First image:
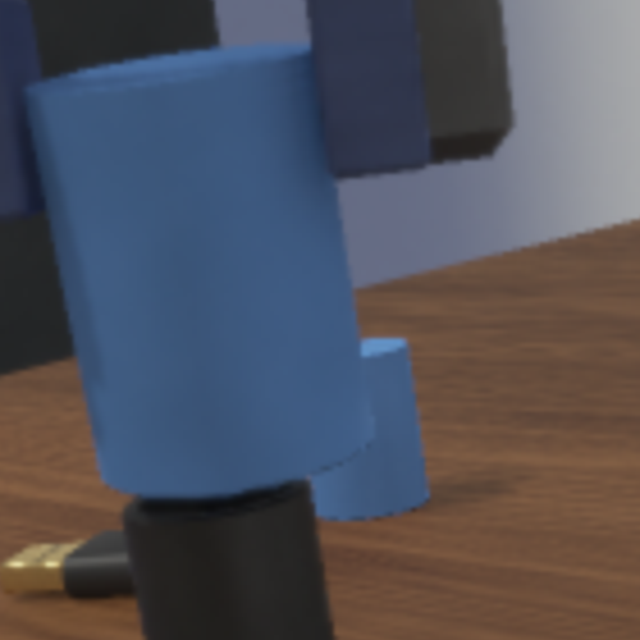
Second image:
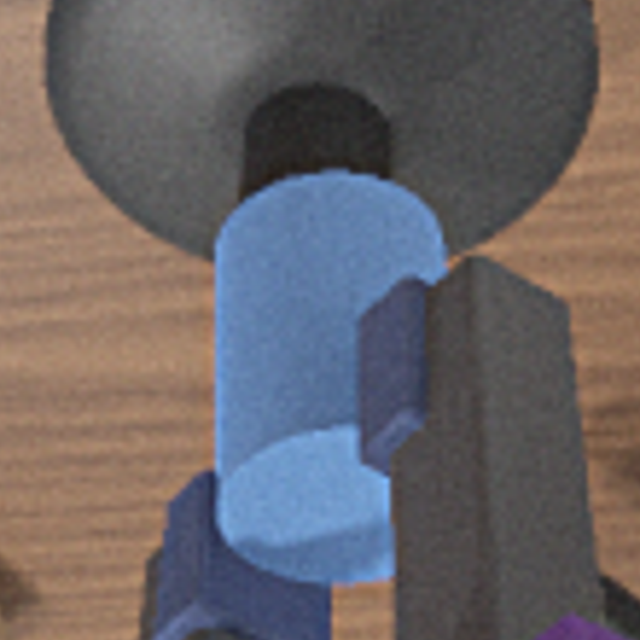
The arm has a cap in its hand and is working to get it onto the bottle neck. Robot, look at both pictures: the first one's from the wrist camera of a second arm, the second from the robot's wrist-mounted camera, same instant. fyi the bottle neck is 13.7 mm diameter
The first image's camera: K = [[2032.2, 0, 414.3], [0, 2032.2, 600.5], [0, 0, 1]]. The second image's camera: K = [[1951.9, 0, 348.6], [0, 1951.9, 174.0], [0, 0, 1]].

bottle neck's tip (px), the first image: [215, 494]
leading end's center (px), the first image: [237, 454]
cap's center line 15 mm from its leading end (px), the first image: [201, 244]
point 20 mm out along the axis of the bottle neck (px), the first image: [167, 211]
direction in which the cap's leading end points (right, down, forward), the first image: [0.14, 0.93, 0.35]
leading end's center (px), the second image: [329, 252]
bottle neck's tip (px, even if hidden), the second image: [313, 244]
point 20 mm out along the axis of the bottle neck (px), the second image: [306, 417]
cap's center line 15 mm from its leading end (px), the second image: [338, 388]
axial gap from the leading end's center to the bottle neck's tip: 2.6 mm
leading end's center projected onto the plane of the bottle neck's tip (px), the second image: [330, 231]
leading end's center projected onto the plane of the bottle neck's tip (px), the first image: [243, 491]

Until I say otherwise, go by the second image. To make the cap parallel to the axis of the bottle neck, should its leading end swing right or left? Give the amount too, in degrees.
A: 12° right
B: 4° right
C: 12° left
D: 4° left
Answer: B

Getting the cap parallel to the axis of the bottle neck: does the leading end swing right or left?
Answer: right

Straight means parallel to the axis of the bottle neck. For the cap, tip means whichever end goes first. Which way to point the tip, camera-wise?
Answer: Away from the camera.

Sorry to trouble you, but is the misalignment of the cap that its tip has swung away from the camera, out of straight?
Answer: No

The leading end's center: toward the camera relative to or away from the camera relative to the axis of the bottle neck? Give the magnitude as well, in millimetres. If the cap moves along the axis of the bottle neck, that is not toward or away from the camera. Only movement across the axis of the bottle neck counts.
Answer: 1.6 mm toward

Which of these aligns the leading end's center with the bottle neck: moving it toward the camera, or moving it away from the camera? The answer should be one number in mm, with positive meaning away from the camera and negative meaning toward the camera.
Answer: 1.6
